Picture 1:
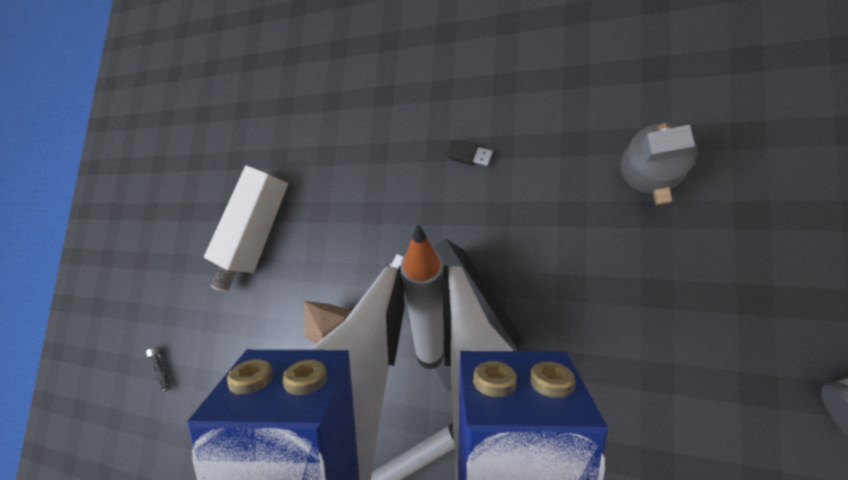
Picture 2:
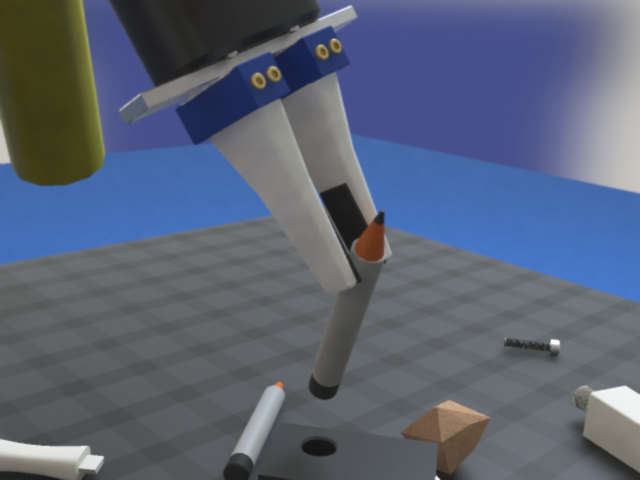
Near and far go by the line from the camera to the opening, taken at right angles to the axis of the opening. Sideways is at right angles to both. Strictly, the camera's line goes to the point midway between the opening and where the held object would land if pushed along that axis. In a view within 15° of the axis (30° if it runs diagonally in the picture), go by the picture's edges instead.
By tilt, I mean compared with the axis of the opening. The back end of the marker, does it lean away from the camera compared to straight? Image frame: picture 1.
No

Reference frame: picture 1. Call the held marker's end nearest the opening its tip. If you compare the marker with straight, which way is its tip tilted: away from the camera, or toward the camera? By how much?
Away from the camera, 24 degrees

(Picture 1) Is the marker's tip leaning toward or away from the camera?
It's leaning away from the camera.

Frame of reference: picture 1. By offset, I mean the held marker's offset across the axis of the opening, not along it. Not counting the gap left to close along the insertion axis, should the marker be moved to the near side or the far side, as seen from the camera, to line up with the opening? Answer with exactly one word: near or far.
near

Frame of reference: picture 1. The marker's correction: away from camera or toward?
Toward the camera.

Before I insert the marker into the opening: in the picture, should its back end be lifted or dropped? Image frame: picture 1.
Dropped

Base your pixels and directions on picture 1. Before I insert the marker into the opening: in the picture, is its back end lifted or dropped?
Lifted

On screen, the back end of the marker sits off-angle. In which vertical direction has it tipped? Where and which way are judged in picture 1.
Up

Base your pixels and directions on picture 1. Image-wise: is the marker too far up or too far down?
Too far down
